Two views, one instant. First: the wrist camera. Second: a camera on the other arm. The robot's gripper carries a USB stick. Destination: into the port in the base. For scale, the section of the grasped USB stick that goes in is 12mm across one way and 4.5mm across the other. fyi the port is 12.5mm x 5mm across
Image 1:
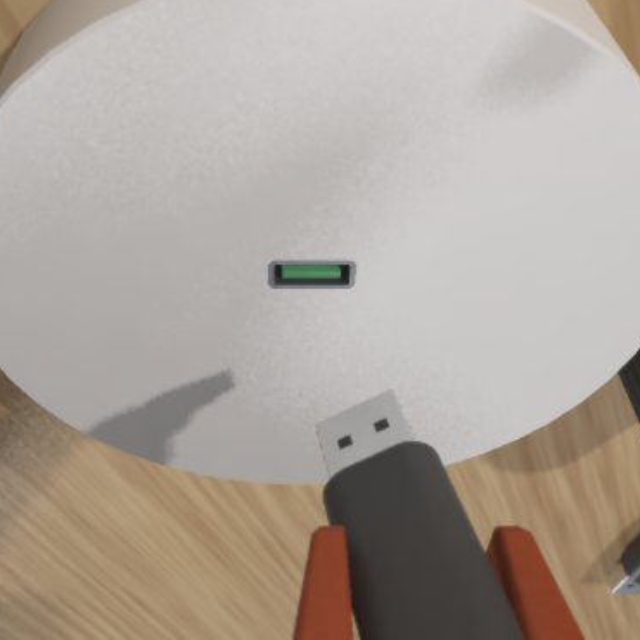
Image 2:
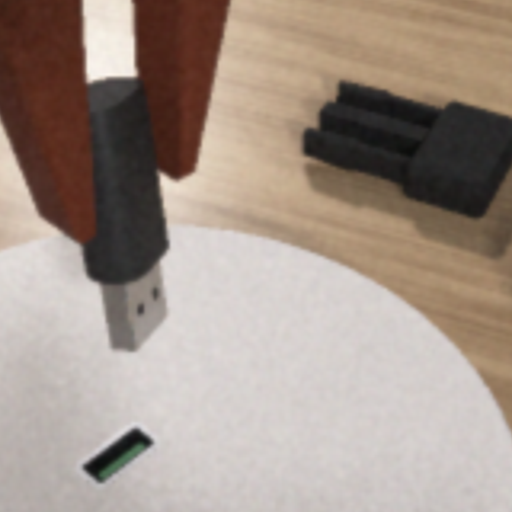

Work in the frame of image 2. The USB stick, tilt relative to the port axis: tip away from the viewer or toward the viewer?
toward

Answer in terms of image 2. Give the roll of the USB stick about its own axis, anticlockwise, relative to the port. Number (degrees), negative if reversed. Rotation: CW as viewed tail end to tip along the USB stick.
+23

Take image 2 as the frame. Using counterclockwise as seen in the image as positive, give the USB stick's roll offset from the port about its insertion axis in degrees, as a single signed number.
23

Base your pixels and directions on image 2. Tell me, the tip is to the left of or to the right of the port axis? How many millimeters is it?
4.5 mm right

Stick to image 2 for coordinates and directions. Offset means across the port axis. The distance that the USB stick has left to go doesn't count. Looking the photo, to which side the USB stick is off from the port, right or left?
Right

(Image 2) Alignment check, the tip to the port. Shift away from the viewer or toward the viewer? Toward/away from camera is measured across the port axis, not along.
toward

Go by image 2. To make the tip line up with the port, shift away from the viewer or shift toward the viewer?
toward

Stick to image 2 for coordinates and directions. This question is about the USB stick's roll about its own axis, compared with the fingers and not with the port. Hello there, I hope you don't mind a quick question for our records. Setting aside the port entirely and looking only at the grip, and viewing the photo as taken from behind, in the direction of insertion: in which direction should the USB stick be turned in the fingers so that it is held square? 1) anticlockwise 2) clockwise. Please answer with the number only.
2

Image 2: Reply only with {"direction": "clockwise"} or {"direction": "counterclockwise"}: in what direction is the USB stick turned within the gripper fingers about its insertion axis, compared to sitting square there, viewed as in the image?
{"direction": "counterclockwise"}

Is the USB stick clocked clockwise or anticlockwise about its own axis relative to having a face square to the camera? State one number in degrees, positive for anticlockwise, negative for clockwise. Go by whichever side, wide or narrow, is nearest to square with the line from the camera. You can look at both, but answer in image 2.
-29
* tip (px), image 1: (358, 416)
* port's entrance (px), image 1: (311, 274)
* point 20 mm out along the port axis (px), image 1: (319, 379)
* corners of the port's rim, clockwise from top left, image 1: (274, 264), (350, 264), (348, 284), (273, 284)
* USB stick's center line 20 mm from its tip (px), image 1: (401, 533)
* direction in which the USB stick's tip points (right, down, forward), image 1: [-0.13, -0.32, 0.94]
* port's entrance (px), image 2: (118, 454)
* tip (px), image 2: (140, 333)
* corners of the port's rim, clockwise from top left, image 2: (80, 467), (135, 426), (156, 442), (100, 484)
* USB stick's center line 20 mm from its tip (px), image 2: (121, 214)
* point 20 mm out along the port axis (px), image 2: (113, 372)
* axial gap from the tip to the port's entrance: 25.4 mm
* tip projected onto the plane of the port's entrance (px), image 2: (144, 440)
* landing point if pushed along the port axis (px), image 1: (343, 278)

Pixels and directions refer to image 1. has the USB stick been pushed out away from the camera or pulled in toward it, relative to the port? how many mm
pushed out away from the camera, 1.4 mm

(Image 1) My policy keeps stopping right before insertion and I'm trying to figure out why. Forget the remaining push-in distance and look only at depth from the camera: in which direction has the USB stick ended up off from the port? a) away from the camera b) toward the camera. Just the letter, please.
a
